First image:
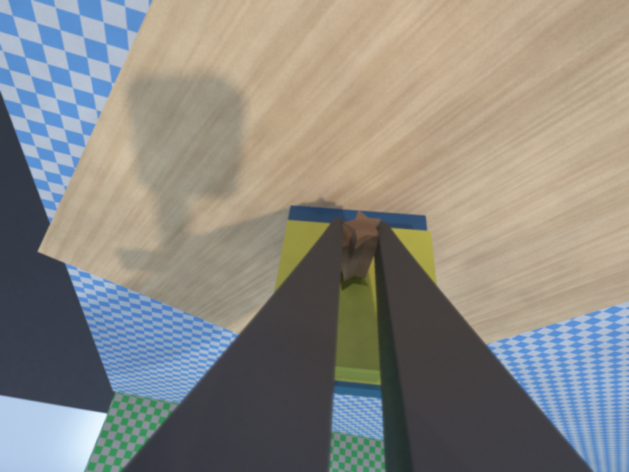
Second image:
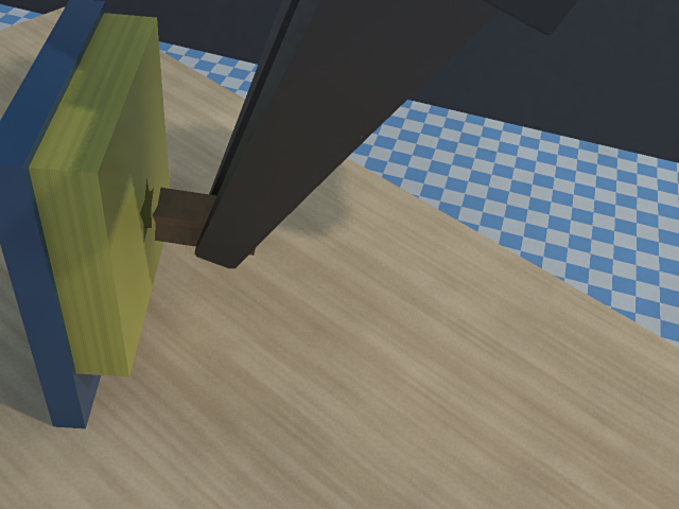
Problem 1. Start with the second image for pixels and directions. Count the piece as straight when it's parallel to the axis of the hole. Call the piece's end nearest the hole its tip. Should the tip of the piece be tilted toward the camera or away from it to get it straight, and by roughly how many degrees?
Toward the camera, 5°

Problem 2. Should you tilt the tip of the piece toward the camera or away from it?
toward

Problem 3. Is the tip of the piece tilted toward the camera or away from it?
away

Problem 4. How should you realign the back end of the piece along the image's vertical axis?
Tilt it up

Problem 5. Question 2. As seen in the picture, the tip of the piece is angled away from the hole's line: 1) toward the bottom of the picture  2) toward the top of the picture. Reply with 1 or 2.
2
